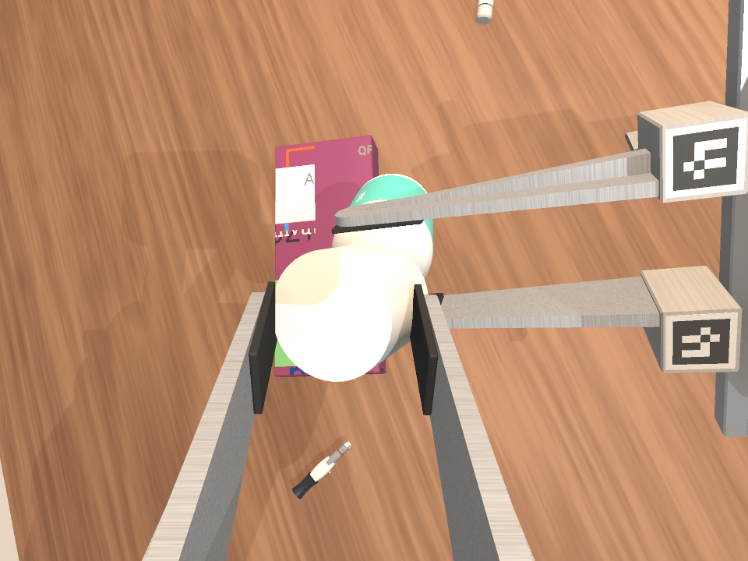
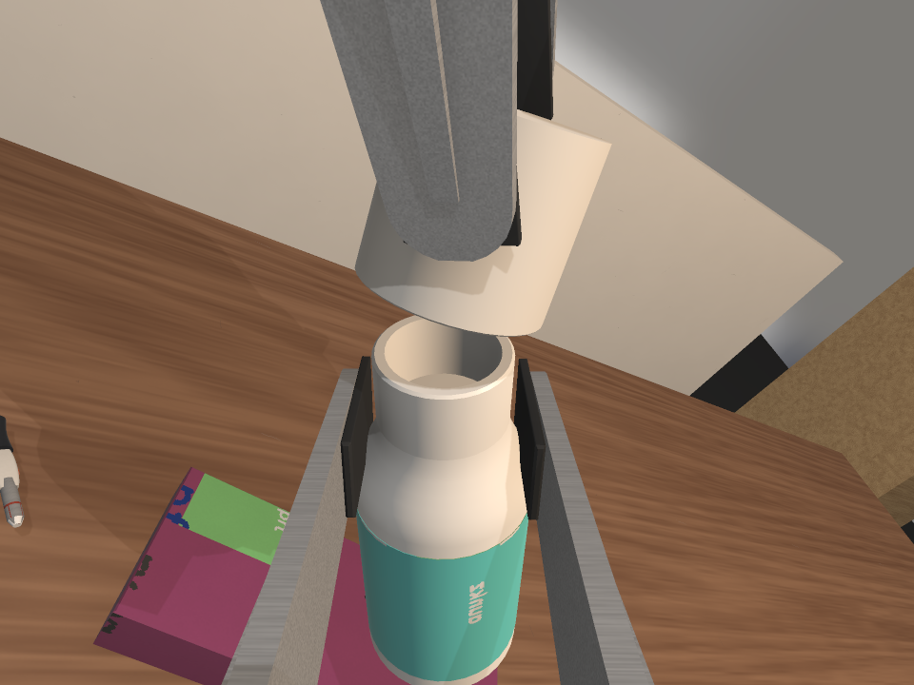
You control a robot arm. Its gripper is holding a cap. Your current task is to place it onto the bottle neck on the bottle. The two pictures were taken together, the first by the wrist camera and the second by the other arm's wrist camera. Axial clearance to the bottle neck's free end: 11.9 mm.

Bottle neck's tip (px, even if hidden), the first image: [372, 284]
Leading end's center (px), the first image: [375, 298]
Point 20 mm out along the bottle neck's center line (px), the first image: [364, 316]
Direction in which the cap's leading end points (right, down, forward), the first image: [0.38, -0.12, 0.92]
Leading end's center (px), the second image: [449, 292]
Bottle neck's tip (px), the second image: [443, 349]
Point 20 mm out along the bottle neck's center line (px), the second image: [444, 234]
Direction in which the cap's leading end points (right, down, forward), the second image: [-0.29, 0.88, 0.37]
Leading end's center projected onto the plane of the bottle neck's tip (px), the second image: [449, 358]
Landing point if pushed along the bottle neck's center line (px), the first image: [379, 280]
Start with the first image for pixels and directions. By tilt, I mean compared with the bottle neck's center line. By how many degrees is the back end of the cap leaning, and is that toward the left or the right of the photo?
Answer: 19°, toward the left.
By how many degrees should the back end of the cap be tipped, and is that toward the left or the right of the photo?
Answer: 19°, toward the right.
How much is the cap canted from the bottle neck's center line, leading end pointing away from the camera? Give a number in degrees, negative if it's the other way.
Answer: 10
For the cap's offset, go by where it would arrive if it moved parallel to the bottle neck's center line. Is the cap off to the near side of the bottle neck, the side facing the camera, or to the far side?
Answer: near
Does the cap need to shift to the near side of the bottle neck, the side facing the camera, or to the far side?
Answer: far
